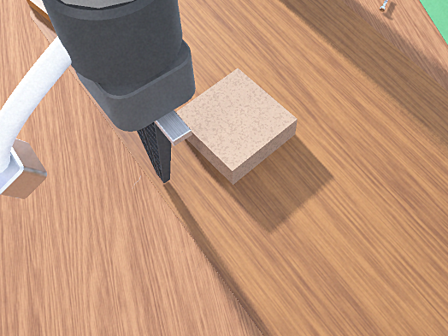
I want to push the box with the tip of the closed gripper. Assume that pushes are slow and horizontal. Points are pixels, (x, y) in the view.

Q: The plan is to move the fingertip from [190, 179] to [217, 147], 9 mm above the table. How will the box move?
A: It slides along with almost no turn.
